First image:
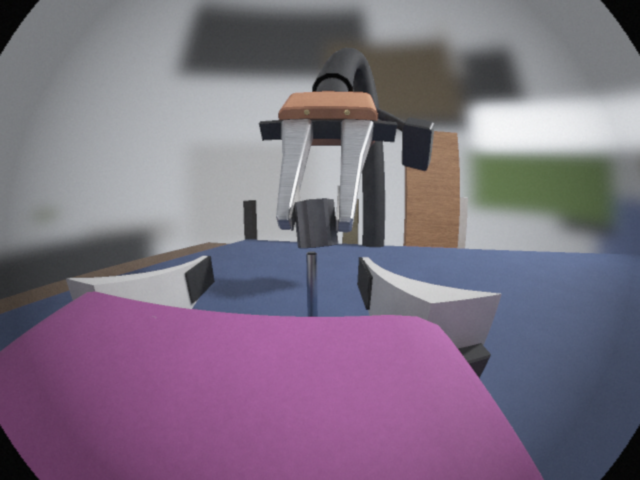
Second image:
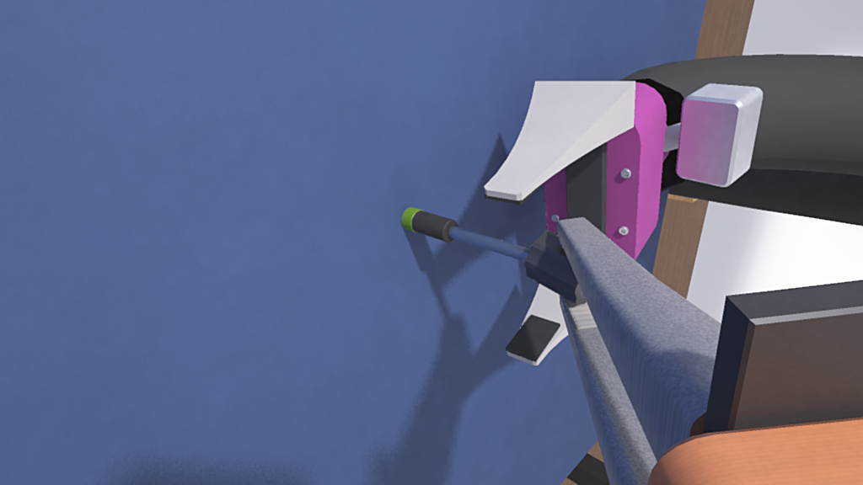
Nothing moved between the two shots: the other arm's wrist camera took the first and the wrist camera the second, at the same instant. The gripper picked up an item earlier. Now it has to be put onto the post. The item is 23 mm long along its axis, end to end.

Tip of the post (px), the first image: (311, 252)
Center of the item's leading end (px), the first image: (318, 246)
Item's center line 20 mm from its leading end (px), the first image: (314, 208)
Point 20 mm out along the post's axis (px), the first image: (311, 213)
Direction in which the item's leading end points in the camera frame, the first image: [0.10, 0.99, 0.03]
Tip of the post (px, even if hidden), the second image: (536, 257)
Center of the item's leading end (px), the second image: (541, 254)
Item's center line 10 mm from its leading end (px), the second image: (562, 264)
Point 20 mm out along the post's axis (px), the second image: (581, 272)
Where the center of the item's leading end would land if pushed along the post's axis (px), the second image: (534, 252)
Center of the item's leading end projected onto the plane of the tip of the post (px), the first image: (318, 251)
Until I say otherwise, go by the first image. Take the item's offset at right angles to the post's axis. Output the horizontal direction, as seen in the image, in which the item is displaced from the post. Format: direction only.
right
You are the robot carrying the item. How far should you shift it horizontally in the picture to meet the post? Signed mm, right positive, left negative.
-3.3 mm
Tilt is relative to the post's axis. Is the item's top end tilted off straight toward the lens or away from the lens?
Away from the lens, 7 degrees.
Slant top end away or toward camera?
toward
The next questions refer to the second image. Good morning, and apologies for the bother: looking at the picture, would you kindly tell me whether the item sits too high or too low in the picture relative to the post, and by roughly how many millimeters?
Too high, by 2.1 mm
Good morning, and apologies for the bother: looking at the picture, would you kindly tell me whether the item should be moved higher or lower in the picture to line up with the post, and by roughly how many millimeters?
Lower, by 2.1 mm
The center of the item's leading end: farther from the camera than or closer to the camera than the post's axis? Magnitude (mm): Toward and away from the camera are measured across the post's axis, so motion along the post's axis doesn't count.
Closer, 2.6 mm
